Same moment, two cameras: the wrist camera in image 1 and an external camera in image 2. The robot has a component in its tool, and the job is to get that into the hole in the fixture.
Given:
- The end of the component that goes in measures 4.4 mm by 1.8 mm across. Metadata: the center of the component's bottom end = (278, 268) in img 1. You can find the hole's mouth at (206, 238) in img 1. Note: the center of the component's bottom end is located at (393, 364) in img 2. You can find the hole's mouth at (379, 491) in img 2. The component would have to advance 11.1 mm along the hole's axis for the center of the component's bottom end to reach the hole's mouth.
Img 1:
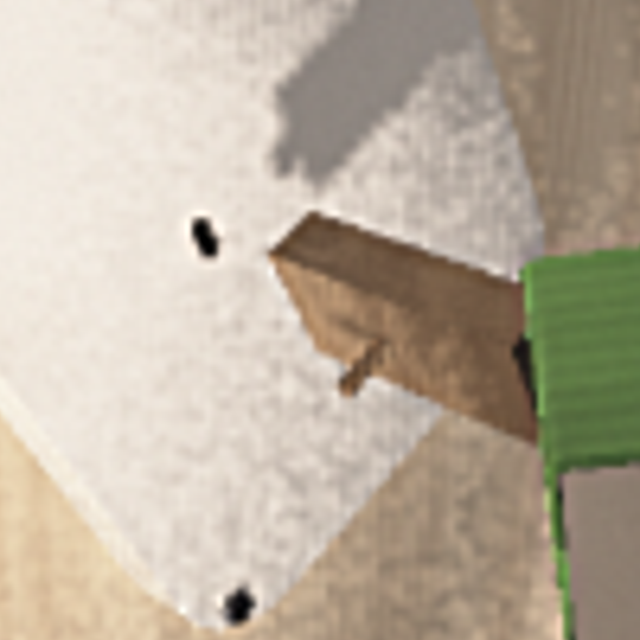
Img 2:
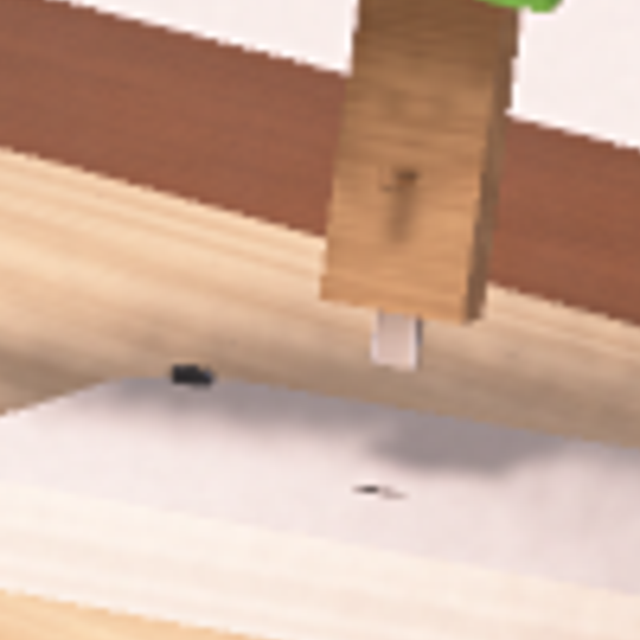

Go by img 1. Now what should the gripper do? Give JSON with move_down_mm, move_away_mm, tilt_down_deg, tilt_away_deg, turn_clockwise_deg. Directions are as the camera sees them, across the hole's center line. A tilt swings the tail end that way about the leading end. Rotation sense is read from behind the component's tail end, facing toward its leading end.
{"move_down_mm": -0.1, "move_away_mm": 0.2, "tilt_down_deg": 0, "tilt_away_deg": 0, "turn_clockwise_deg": 0}
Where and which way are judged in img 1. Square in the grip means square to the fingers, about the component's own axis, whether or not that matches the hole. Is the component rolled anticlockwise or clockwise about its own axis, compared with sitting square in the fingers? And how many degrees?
Hard to tell from this view: probably between 4° clockwise and 31° anticlockwise. I'd look again from closer, or from another side.
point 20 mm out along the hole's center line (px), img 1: (344, 292)
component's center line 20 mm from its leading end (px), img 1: (433, 329)
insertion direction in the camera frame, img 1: [-0.72, -0.34, 0.61]
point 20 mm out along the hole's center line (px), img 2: (407, 263)
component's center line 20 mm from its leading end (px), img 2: (423, 136)
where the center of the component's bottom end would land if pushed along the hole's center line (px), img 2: (377, 491)
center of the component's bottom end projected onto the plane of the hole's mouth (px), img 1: (204, 239)
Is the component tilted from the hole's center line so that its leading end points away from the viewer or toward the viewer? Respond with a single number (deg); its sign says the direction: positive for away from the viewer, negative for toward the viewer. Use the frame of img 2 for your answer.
0
